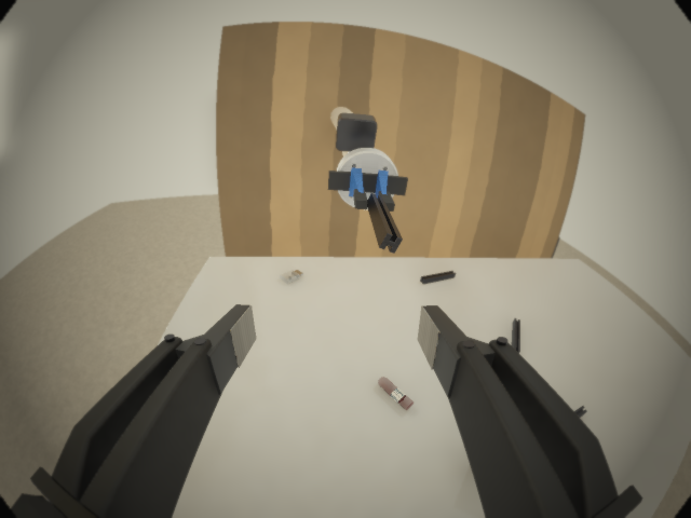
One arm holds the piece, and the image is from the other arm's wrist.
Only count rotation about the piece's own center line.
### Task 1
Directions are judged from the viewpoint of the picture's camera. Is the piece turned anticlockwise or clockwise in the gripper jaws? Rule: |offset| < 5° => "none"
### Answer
clockwise
